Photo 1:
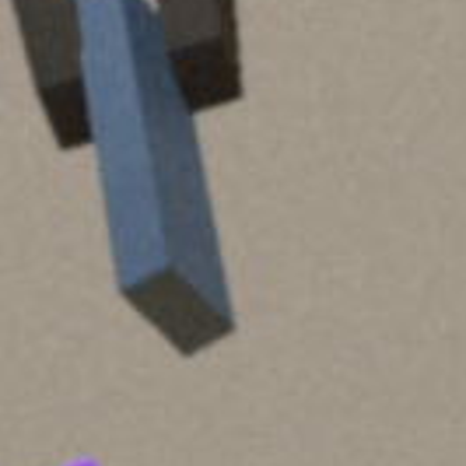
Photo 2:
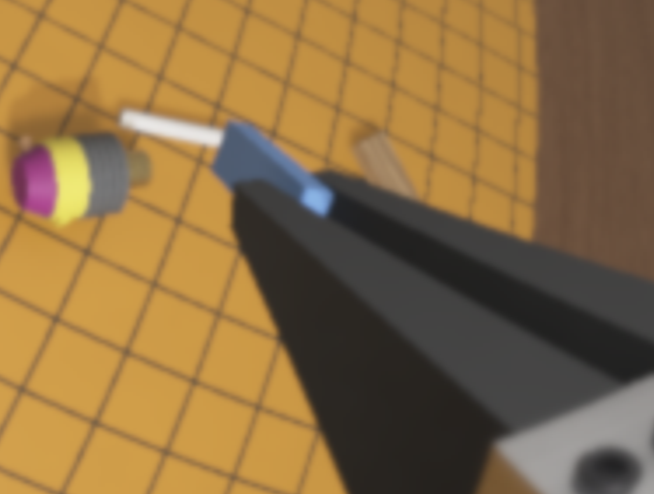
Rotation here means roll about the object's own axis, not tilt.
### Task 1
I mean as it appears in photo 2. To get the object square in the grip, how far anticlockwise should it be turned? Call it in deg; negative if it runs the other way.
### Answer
18.3
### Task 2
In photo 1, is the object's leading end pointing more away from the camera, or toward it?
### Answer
Toward
